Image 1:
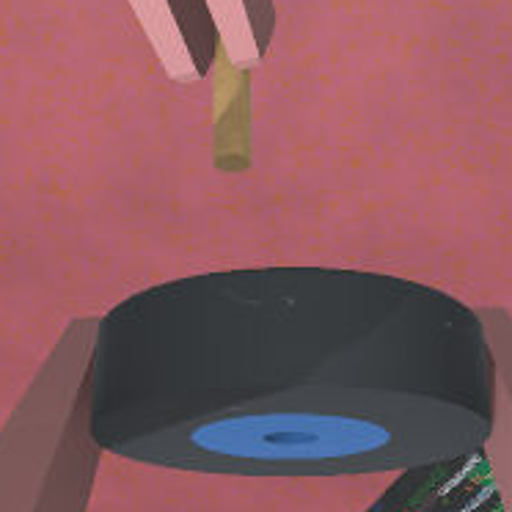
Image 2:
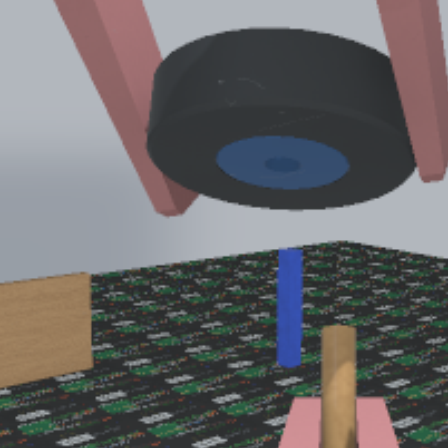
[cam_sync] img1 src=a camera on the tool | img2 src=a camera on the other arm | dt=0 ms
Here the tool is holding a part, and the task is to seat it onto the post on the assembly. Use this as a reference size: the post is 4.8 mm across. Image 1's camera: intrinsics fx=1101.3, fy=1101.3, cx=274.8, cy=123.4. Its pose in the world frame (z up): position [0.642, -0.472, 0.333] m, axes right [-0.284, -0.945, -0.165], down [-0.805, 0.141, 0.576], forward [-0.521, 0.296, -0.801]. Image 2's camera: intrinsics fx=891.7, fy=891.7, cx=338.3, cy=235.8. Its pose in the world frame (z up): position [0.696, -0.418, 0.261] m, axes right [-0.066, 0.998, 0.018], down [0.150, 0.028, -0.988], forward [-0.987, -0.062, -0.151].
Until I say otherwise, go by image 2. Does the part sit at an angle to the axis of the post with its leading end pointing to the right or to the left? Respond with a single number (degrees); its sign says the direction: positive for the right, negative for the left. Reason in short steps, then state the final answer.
Leading end at (282, 164)
10 mm back along its center line: (285, 105)
If it were straight, that would be at (283, 104)
The difference has a component of 2.0 px to the right
At about 6.49 px/mm, that's 2.0 / 6.49 = 0.3 mm
Its back end leans asin(0.3 / 10) = 2° that way, so its leading end points to the left
Final answer: -2
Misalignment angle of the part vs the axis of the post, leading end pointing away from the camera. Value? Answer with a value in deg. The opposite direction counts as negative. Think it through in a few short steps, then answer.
Leading end at (282, 164)
10 mm back along its center line: (285, 105)
If it were straight, that would be at (283, 104)
The difference has a component of 0.5 px further from the camera
At about 2.87 px/mm, that's 0.5 / 2.87 = 0.2 mm
Its back end leans asin(0.2 / 10) = 1° that way, so its leading end points nearer to the camera
Final answer: -1
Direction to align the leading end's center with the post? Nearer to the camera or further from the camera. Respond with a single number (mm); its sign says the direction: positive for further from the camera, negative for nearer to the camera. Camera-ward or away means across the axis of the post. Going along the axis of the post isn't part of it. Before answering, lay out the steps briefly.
Image 2: leading end at (282, 164), post at (338, 328)
Image 1: leading end at (289, 332), post at (232, 163)
Let g be the gap along the axis, d the offset away from image 2's camera, and s the offset to the right in image 2
s ≈ -8.6 mm
In image 2 it looks 24.6 mm out along the axis: 0.98 g - 0.2 d - 0.01 s = 24.6
In image 1 it looks 18.2 mm out along the axis: 0.88 g + 0.42 d + 0.21 s = 18.2
Solving: g = 24.3 mm, d = -3.3 mm
Final answer: 3.3
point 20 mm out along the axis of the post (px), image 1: (232, 317)
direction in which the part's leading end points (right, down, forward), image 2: [-0.03, 0.95, -0.32]
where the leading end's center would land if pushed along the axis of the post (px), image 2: (279, 323)
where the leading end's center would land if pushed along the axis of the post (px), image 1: (284, 135)
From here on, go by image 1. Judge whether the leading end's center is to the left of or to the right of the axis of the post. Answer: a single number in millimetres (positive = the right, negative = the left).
6.3
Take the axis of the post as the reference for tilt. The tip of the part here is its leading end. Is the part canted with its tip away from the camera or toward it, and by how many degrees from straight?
Tip toward the camera, 2°
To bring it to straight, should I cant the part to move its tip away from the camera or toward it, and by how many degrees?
Tip away from the camera, 2°
